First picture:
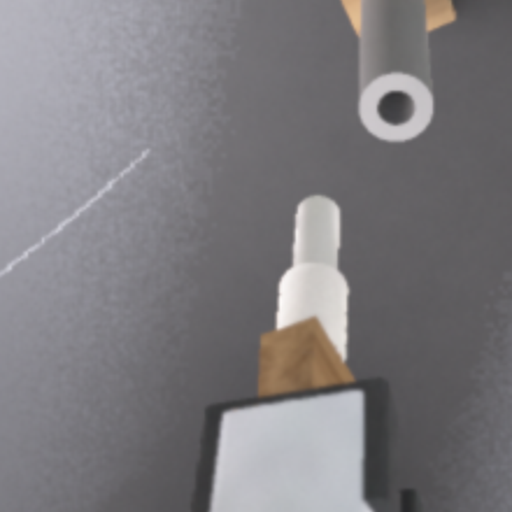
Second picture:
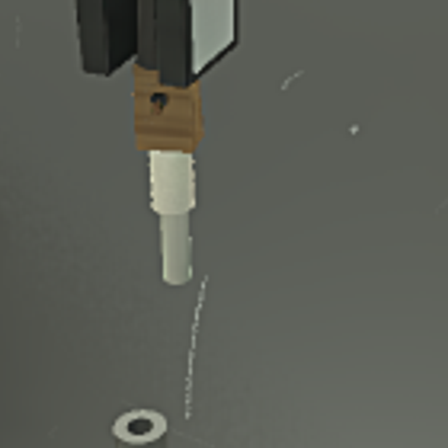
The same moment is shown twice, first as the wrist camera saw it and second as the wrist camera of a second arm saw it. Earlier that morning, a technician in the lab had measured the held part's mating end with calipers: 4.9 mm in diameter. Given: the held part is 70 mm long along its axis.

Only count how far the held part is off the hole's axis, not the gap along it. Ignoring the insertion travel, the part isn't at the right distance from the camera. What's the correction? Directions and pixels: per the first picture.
Move it farther from the camera.
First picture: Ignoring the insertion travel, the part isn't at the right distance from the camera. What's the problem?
It's too close to the camera.
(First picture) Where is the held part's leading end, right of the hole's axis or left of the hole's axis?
left
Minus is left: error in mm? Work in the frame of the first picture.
-9.7 mm
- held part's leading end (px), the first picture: (318, 212)
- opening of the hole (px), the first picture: (396, 108)
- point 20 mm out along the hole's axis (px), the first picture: (398, 188)
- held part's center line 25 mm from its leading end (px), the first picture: (310, 350)
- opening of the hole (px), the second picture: (140, 426)
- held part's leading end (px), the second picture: (177, 277)
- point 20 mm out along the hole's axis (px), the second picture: (132, 340)
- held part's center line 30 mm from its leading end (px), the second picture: (168, 123)
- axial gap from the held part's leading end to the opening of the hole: 0.0295 m
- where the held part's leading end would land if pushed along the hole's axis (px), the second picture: (185, 407)
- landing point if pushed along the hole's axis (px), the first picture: (324, 89)
